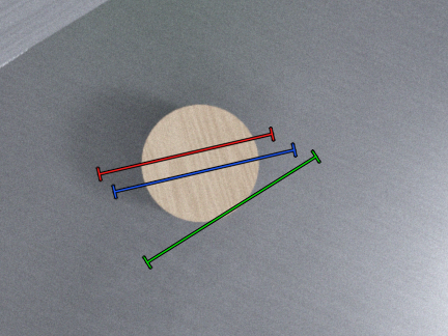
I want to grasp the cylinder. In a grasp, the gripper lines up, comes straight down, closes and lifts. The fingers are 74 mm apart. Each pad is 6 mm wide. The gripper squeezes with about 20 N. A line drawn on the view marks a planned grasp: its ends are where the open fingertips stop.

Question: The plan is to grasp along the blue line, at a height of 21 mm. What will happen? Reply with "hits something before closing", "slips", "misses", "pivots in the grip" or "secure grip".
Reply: secure grip
